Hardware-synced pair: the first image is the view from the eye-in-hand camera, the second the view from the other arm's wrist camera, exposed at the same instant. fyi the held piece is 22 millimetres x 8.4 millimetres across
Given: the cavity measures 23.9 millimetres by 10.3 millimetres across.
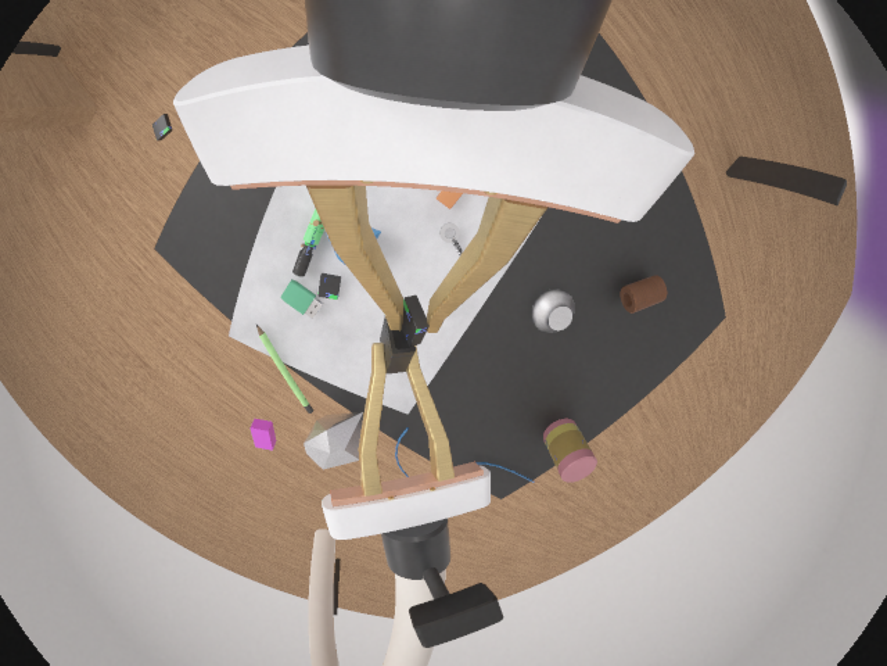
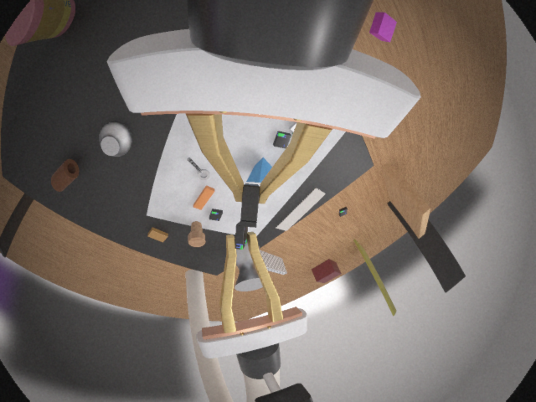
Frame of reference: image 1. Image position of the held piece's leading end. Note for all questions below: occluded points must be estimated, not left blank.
(409, 330)
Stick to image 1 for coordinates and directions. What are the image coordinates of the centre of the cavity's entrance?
(400, 331)
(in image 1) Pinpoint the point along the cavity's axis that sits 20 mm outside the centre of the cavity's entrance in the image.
(405, 316)
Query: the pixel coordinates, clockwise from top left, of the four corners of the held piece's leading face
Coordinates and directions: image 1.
(397, 317), (409, 314), (421, 343), (409, 347)
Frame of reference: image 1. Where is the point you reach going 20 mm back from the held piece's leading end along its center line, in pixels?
(415, 315)
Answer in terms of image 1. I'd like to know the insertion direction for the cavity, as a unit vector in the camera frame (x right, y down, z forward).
[-0.27, 0.45, 0.85]
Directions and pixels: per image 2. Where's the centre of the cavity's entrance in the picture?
(248, 223)
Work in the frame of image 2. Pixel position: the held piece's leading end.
(242, 222)
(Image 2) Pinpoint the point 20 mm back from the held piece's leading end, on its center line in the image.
(241, 241)
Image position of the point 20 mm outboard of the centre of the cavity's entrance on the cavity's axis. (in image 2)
(247, 241)
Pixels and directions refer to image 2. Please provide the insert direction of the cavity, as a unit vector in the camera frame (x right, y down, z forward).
[0.10, -0.99, -0.13]
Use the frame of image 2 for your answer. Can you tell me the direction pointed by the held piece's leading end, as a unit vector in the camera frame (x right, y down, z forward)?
[0.10, -0.99, -0.13]
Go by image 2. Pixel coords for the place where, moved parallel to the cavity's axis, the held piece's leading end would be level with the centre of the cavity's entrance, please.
(242, 222)
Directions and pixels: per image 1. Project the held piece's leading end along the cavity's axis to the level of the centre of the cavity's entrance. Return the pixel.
(409, 330)
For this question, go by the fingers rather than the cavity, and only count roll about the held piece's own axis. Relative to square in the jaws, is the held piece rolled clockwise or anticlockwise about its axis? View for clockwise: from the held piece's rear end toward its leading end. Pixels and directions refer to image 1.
anticlockwise
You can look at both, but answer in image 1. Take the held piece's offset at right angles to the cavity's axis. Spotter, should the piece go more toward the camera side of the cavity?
Yes
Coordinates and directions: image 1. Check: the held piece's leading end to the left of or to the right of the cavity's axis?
right
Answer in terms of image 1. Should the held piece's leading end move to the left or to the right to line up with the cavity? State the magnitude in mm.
left, 5.2 mm
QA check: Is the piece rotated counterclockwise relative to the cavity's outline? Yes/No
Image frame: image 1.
Yes
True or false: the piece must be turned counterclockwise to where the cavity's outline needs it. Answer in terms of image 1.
False
